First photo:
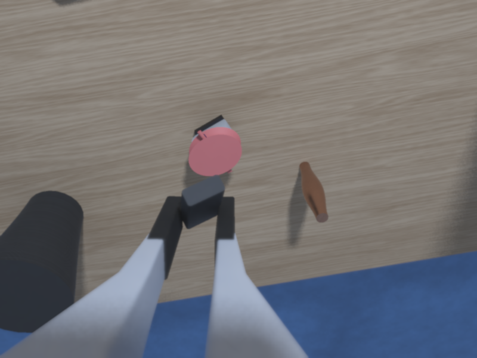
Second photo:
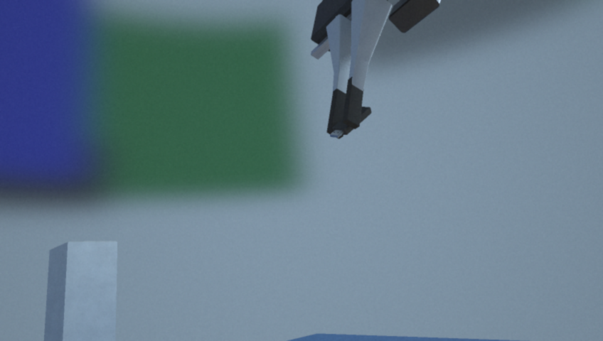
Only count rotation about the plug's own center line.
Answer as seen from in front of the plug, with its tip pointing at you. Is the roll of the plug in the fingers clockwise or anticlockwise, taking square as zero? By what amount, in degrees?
Clockwise, 28°

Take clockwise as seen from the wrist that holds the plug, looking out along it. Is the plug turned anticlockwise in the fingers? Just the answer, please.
Yes

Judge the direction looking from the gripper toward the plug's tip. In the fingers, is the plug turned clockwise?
No

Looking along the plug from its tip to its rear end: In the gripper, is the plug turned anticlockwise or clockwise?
Clockwise
